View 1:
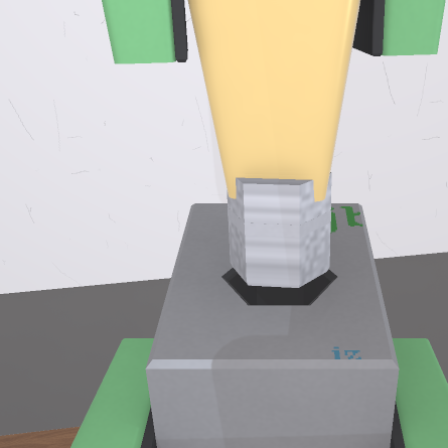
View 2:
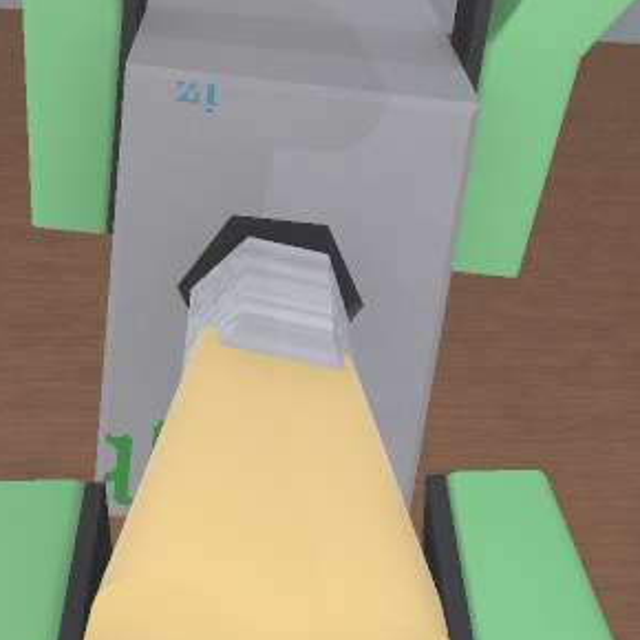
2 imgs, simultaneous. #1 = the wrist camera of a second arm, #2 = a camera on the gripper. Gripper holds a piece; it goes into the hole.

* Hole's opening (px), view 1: (279, 276)
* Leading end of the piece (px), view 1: (279, 269)
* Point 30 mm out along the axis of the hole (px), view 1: (278, 65)
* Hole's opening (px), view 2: (270, 296)
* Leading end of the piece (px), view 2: (271, 301)
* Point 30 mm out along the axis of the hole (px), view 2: (271, 464)
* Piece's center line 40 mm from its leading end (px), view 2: (267, 621)
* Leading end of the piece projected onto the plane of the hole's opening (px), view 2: (271, 296)
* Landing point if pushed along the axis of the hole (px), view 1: (279, 276)

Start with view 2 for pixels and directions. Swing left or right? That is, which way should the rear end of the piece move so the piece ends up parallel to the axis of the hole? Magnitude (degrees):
0°

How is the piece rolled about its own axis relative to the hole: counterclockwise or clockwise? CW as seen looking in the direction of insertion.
Clockwise

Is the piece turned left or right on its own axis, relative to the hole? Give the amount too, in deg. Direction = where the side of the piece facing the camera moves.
Right, 8°

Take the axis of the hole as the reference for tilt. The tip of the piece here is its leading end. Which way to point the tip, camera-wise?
Away from the camera.

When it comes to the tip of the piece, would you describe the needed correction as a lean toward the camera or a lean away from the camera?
Away
